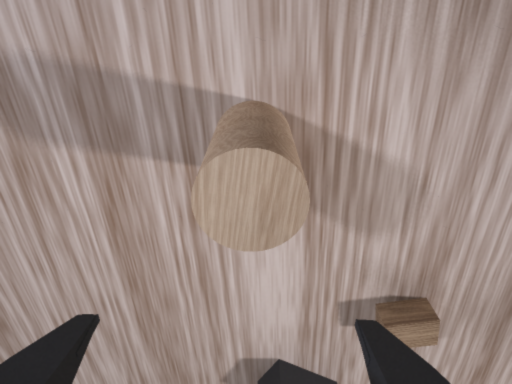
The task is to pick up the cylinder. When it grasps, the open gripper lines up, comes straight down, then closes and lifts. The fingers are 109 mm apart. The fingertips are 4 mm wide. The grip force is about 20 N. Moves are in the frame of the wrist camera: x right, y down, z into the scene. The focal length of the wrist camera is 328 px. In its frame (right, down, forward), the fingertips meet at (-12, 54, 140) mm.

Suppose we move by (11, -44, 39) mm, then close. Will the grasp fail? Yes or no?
Yes

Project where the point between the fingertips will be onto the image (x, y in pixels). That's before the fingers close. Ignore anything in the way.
(253, 210)

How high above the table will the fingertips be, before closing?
119 mm
